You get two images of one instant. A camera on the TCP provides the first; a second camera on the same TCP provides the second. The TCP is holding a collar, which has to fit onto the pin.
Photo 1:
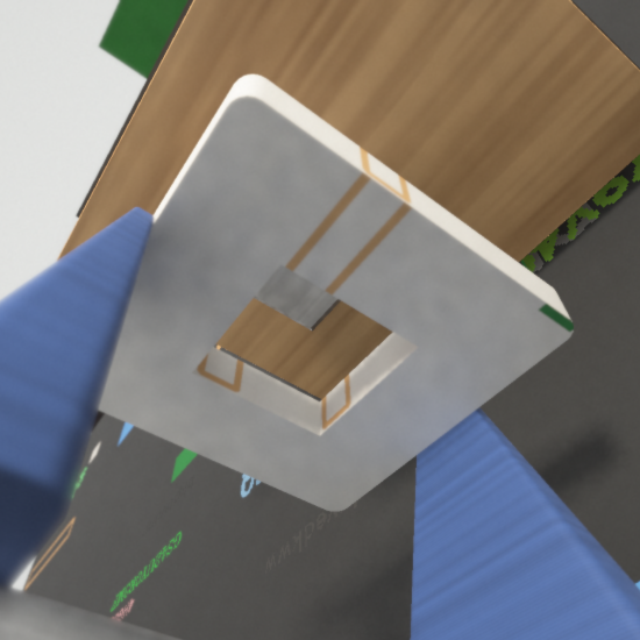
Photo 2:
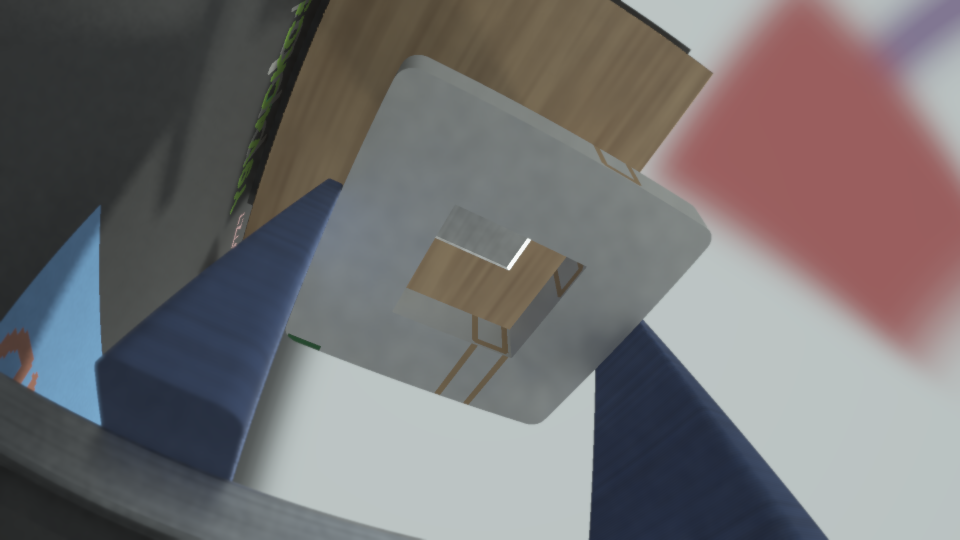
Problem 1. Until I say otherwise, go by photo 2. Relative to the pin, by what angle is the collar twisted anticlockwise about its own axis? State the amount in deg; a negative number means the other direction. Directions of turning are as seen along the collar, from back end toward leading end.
0
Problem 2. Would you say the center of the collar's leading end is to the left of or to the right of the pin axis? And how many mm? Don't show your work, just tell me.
1.1 mm left
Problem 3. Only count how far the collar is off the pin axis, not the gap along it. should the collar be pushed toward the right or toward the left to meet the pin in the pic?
toward the right
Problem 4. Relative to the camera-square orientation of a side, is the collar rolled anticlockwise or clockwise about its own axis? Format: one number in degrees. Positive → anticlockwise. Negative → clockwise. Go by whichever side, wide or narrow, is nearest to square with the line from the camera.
-30
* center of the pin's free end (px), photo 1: (298, 270)
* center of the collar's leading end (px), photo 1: (303, 327)
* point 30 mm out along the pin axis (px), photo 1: (294, 386)
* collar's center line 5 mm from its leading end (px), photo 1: (303, 347)
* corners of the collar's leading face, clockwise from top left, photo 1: (246, 63), (564, 295), (336, 481), (67, 355)
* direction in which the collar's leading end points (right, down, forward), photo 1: [0.02, -0.63, 0.77]
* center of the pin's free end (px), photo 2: (490, 216)
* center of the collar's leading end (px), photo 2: (485, 262)
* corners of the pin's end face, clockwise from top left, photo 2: (471, 158), (554, 200), (506, 267), (428, 232)
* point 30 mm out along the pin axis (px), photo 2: (494, 313)
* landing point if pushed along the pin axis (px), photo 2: (484, 216)
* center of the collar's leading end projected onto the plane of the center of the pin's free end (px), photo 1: (305, 271)
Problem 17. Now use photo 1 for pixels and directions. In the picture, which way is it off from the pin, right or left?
right
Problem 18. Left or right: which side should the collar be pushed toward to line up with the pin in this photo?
left
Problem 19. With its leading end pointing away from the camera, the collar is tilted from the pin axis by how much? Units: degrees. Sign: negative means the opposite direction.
0
